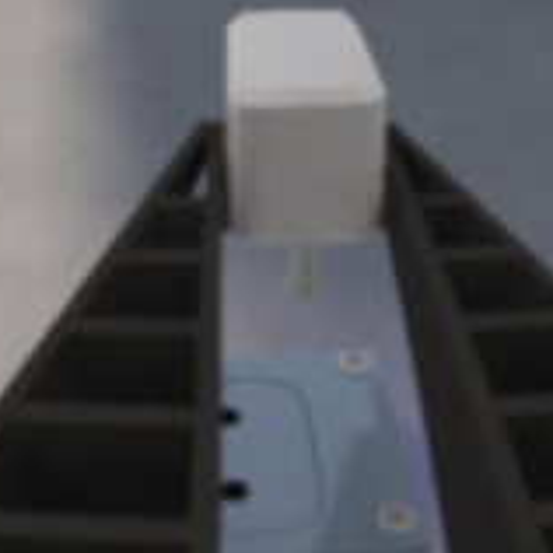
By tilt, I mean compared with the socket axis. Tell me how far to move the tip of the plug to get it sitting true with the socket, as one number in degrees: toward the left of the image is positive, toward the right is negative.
2°

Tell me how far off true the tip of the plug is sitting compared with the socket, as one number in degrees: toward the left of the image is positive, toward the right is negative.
-2°

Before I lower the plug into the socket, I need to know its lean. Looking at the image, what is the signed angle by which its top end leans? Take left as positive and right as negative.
2°

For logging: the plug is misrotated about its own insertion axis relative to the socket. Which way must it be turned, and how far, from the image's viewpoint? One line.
counterclockwise 4 degrees

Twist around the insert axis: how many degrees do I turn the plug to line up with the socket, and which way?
4°, counterclockwise

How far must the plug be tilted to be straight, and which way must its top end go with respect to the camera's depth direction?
4 degrees, top end toward the camera

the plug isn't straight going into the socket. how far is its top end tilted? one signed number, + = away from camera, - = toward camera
+4°

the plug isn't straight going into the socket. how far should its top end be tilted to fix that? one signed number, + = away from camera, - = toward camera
-4°

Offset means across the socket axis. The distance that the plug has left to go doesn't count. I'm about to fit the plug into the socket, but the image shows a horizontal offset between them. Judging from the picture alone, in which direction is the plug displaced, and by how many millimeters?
Right, 11.7 mm.

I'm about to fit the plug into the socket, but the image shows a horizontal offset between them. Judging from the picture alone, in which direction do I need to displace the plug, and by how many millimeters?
Left, 11.7 mm.

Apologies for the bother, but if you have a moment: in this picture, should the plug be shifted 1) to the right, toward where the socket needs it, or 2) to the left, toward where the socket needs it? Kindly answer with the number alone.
2

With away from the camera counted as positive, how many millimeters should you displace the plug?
-15.4 mm

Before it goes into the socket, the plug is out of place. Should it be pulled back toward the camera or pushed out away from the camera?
Pulled back

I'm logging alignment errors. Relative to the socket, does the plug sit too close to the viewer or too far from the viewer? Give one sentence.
It sits too far from the viewer.
